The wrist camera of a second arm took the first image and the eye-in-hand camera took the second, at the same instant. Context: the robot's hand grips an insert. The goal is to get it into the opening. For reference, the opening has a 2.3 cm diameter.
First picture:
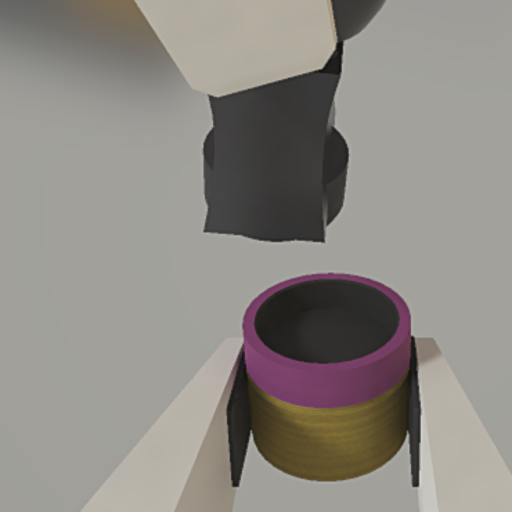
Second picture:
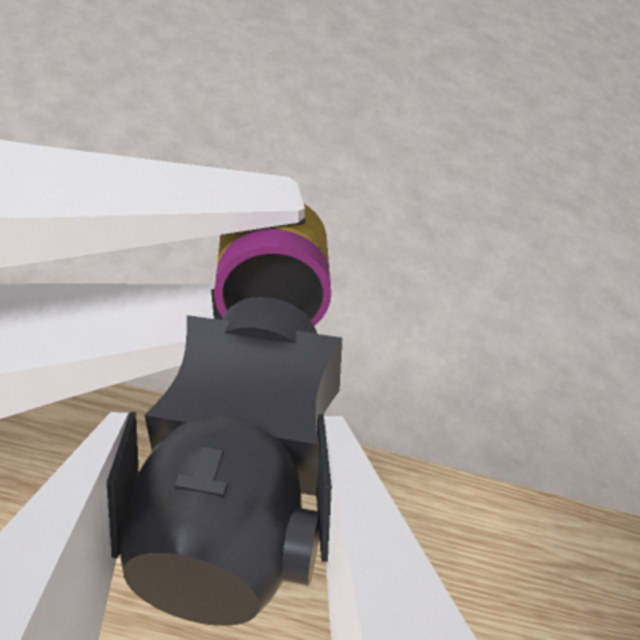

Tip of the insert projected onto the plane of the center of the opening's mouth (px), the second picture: x=271, y=269
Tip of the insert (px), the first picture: x=274, y=197
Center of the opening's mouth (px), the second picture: x=272, y=295
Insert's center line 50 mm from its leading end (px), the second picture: x=204, y=546
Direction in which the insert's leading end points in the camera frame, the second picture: [0.22, -0.68, 0.70]
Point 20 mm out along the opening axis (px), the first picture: x=323, y=210
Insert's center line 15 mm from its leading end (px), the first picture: x=278, y=114
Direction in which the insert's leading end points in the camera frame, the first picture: [-0.11, 0.75, 0.65]
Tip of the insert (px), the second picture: x=270, y=332

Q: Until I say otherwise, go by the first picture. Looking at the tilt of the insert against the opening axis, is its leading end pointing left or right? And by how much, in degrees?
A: Left, 5 degrees

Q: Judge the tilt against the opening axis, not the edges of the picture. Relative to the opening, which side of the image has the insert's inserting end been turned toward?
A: Left
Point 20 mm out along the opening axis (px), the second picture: x=272, y=351
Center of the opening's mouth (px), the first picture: x=327, y=317
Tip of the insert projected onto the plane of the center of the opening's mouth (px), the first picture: x=282, y=318

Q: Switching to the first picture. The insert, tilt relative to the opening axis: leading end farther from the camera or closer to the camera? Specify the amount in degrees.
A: Farther, 13 degrees

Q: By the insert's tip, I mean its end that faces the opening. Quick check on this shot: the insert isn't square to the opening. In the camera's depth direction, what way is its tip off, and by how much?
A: Away from the camera, 13°
